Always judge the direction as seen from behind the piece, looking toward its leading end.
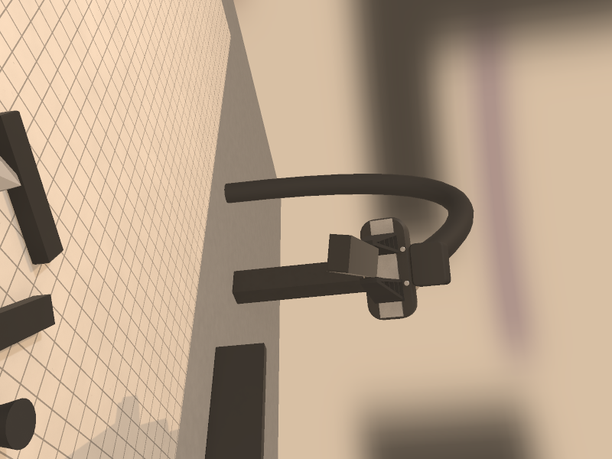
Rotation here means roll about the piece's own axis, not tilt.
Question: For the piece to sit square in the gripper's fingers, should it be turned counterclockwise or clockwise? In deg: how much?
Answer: clockwise, 11 degrees
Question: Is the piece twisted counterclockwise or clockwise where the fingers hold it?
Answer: counterclockwise
